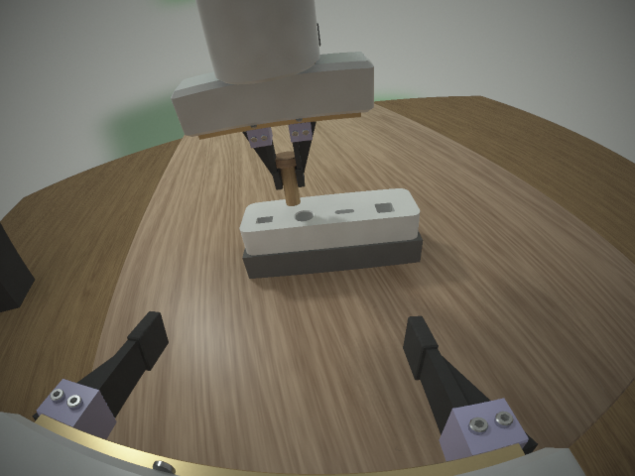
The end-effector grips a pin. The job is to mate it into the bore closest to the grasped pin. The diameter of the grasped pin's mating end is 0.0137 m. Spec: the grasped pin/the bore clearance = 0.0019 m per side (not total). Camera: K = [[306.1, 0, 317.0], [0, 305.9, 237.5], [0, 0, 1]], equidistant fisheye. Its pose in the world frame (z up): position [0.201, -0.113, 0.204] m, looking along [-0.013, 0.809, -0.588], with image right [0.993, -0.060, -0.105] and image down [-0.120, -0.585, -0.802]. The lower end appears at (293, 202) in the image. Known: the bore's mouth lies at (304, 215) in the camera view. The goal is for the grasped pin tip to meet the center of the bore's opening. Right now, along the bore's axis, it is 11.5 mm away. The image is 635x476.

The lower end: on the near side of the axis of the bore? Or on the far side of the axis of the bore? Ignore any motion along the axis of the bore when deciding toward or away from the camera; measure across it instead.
far side

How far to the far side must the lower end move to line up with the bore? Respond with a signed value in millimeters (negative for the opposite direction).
-6.6

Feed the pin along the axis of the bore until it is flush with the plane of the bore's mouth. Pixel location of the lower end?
(295, 213)

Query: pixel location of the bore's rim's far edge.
(303, 210)

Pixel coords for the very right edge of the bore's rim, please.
(313, 214)

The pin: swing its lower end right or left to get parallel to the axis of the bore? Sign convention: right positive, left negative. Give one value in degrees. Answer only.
1

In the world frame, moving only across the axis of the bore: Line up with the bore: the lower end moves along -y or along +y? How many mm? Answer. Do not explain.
-y, 6.0 mm

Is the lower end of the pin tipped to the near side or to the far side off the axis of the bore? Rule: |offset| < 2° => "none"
near side

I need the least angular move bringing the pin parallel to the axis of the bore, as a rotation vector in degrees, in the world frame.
[4, 0, 0]

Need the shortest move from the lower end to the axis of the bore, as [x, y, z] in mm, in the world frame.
[8.4, -6.0, 0.0]

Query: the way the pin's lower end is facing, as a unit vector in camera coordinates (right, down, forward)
[0.10, 0.84, 0.54]

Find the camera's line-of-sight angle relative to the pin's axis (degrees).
65°

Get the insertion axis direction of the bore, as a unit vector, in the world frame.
[0.00, 0.00, -1.00]

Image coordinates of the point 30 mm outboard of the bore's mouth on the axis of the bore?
(299, 187)

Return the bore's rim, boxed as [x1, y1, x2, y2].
[294, 210, 313, 220]

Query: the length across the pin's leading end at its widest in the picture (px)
15 px

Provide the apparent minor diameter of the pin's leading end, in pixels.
6 px

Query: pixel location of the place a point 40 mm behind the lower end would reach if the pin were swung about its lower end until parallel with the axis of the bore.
(286, 163)
